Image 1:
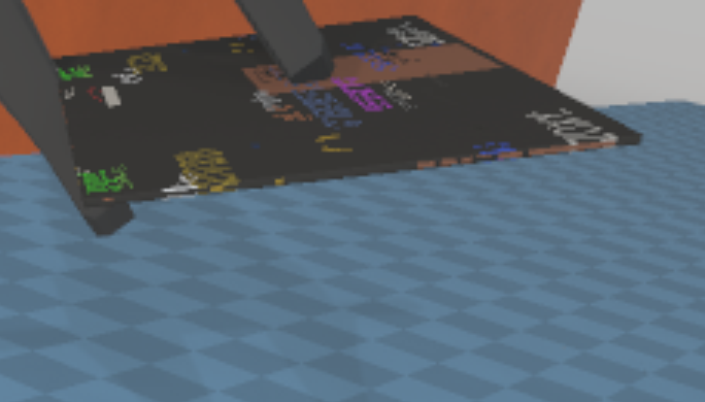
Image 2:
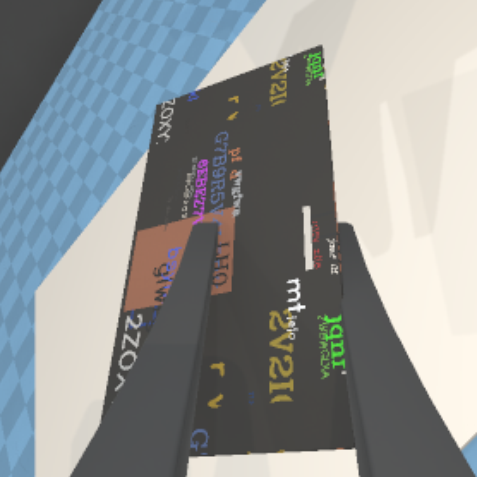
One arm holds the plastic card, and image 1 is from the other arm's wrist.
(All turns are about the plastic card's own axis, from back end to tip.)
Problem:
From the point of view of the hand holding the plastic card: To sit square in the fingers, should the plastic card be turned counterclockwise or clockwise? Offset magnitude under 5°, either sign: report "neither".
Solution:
Clockwise
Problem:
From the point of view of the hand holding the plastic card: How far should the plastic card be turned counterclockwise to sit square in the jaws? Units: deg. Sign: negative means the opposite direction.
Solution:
-29.0
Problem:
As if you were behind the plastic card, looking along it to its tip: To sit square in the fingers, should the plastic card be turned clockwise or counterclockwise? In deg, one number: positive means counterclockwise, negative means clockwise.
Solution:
-29.0
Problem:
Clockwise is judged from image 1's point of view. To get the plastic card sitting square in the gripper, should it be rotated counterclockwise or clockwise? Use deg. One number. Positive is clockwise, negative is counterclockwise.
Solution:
-29.0
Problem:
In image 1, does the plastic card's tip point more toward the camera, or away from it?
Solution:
Toward
